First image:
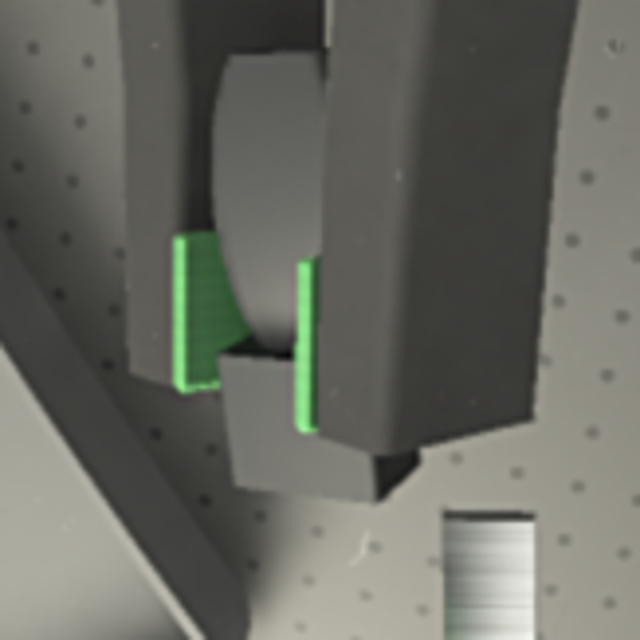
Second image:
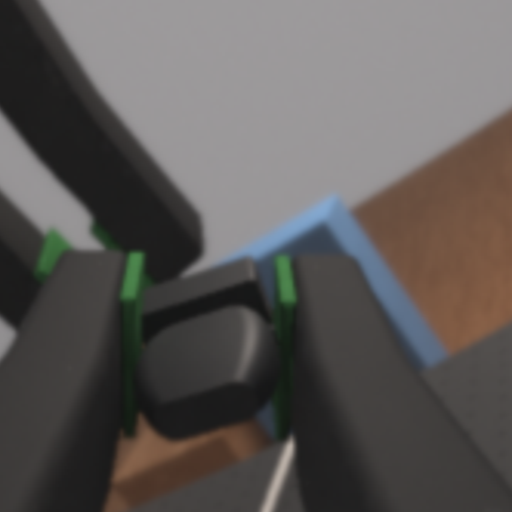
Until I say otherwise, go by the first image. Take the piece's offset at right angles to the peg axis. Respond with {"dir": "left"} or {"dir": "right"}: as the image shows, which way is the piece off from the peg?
{"dir": "left"}

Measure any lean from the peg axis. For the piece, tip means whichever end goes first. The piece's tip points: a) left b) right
b

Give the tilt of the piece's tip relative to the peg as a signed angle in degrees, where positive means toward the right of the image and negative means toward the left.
+3.3°

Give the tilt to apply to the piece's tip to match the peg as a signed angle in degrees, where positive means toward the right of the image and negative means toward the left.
-3.3°

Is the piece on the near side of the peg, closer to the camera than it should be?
No

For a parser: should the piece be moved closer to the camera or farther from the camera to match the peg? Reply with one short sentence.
It should be moved closer to the camera.

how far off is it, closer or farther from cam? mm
farther, 6.7 mm

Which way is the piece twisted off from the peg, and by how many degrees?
Clockwise, 17.7°

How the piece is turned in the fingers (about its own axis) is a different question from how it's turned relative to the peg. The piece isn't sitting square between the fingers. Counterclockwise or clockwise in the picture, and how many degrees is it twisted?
Counterclockwise, 20.5°
